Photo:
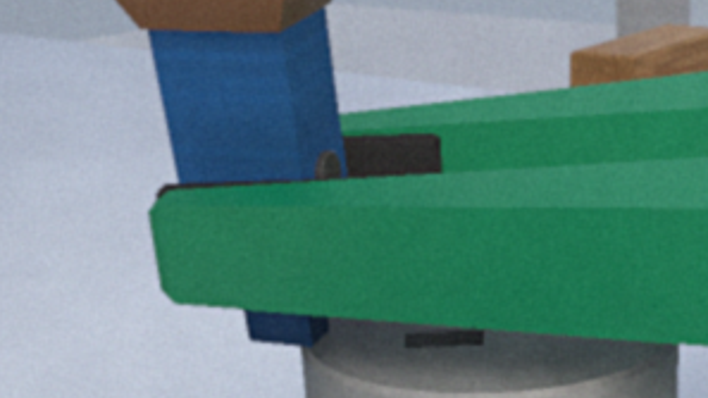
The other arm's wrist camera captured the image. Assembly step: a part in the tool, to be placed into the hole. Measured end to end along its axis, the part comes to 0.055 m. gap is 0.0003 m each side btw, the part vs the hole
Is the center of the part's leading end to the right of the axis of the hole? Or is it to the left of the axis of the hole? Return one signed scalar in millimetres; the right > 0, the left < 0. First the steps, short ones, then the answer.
Leading end at (289, 336), hole at (444, 337)
Gap along the axis ≈ 0.3 mm
Pushed straight in, it lands at (290, 340)
Its miss has a component of 153.9 px to the left
Scale that way ≈ 12.66 px/mm
Offset = 153.9 / 12.66 = 12.2 mm
Answer: -12.2
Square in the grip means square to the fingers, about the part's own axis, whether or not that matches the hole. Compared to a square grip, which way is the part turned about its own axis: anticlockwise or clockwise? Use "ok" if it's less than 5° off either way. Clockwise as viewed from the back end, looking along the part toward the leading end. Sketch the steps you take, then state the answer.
Across its leading end, its midline runs from (258, 333) to (321, 339)
Square in the fingers, that would run from (254, 338) to (325, 333)
So it's rolled about 20° clockwise
Answer: clockwise
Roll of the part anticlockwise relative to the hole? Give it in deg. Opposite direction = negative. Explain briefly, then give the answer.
Across its leading end, its midline runs from (258, 333) to (321, 339)
Matched to the hole, that would run from (254, 338) to (325, 333)
So it's rolled about 20° clockwise
Answer: -20
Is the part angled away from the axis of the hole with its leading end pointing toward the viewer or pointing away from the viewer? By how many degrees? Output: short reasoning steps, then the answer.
If it were straight, the part would be seen about 71° from end-on
It's seen about 64° from end-on
Its back end leans 71 - 64 = 7° toward the viewer, so its leading end points away from the viewer
Answer: away, 7°
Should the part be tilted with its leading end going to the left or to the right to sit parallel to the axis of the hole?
left
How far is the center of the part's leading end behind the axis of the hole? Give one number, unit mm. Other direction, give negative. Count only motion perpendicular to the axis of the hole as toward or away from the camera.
1.9
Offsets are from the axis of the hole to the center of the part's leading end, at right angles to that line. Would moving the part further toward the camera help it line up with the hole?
Yes
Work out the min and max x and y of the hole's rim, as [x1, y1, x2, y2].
[403, 328, 484, 347]
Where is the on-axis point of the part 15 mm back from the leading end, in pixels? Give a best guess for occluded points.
(259, 153)
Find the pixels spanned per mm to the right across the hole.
12.6
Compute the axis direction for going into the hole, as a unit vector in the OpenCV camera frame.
[0.03, 0.91, 0.41]
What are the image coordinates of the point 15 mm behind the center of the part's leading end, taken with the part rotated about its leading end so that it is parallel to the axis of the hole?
(270, 145)
